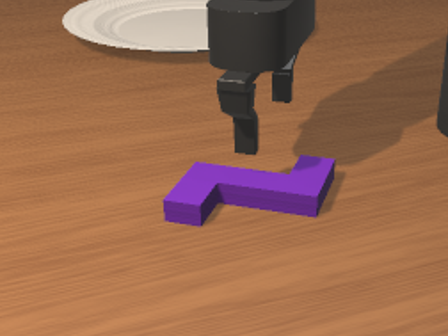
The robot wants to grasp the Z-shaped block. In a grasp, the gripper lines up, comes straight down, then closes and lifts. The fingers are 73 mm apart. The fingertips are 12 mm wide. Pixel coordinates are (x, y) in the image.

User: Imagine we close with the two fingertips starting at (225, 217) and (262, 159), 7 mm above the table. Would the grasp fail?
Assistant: No.
